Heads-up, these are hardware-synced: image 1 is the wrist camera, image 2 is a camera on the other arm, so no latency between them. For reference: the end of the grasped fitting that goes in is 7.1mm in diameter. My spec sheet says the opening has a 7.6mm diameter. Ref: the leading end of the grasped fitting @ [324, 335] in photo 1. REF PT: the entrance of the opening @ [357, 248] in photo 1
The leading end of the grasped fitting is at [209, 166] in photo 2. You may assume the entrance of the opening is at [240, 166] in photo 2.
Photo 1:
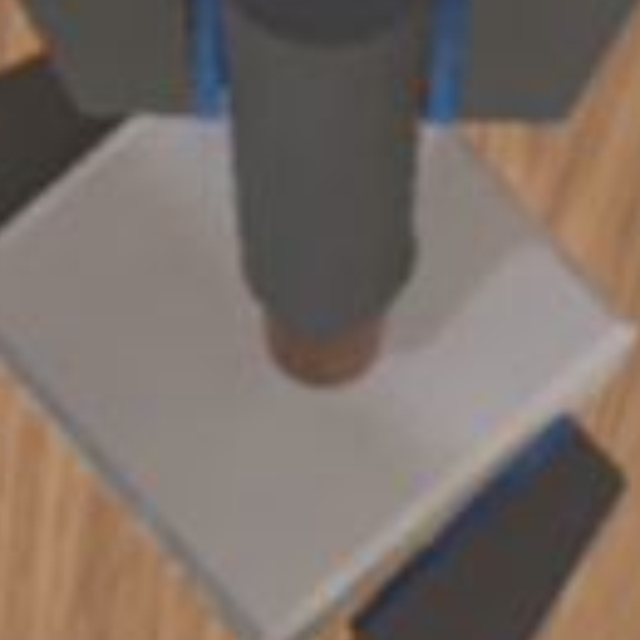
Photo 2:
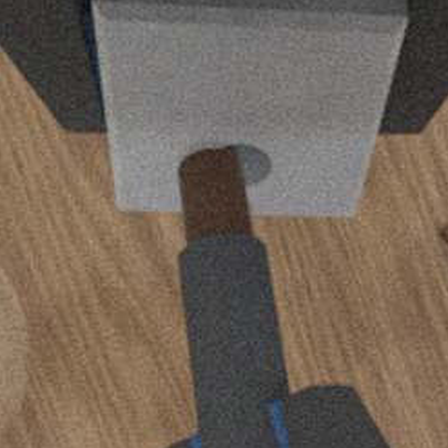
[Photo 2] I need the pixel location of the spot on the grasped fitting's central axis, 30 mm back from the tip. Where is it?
[247, 427]
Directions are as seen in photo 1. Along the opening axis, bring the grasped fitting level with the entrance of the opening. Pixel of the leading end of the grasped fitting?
[324, 355]
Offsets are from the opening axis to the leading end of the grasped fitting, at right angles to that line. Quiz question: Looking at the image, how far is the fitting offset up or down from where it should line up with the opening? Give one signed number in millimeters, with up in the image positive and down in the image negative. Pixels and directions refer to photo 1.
-7 mm
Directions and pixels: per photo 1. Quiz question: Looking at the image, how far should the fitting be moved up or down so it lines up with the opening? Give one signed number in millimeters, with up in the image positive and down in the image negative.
+7 mm
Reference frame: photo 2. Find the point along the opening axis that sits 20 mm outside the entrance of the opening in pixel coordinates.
[240, 309]
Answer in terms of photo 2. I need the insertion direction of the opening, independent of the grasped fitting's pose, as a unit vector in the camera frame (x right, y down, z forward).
[-0.01, -0.88, 0.47]
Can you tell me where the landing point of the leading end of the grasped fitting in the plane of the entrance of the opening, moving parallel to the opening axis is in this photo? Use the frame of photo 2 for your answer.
[210, 129]
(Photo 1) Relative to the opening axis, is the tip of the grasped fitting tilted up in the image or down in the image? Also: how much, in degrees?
Down, 10 degrees
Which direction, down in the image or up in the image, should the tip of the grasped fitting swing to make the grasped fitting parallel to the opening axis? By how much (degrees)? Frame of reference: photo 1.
Up, 10 degrees
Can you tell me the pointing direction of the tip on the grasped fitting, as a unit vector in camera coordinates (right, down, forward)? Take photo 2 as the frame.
[-0.14, -0.93, 0.35]
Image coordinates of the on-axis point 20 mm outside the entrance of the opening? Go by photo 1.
[363, 150]
